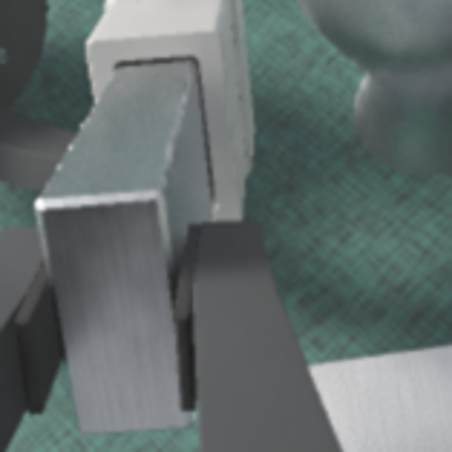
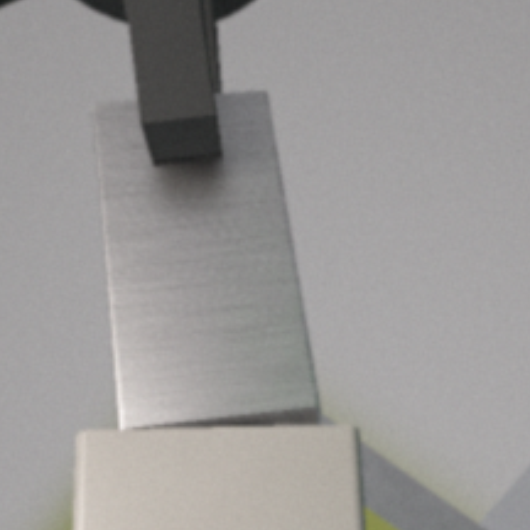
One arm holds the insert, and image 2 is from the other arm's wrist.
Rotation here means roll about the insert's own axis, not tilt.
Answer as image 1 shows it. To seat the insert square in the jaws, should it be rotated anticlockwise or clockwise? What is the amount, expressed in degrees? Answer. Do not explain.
3.1° clockwise

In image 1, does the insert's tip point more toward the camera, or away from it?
away
